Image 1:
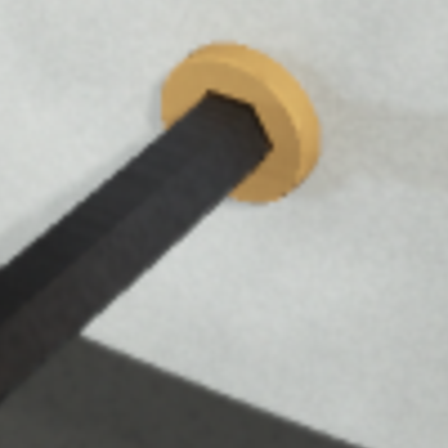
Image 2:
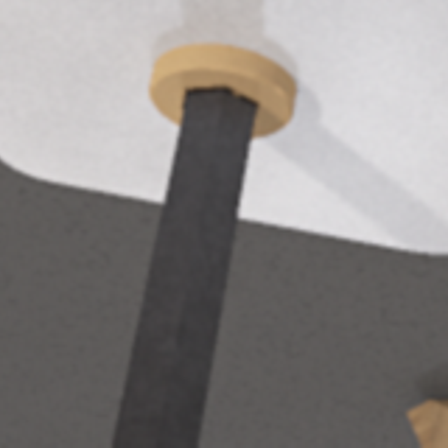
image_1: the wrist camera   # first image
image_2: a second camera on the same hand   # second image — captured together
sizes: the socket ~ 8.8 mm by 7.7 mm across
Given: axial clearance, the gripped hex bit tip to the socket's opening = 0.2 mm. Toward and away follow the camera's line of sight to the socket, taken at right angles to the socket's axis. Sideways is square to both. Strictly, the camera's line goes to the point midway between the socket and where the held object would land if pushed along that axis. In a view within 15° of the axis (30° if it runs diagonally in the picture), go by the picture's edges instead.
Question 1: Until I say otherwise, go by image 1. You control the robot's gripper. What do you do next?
It's lined up and straight, so guide it straight in.
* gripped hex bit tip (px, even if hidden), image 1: [230, 133]
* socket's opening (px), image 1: [229, 132]
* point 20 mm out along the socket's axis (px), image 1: [95, 251]
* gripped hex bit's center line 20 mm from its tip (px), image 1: [95, 253]
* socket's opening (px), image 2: [220, 105]
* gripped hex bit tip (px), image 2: [220, 106]
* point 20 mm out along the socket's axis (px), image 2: [183, 298]
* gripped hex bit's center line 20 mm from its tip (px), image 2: [182, 299]
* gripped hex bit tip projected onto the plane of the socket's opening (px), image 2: [220, 105]
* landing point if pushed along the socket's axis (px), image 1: [231, 133]

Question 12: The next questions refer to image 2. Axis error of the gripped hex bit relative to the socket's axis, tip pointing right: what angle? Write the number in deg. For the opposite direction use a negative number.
0
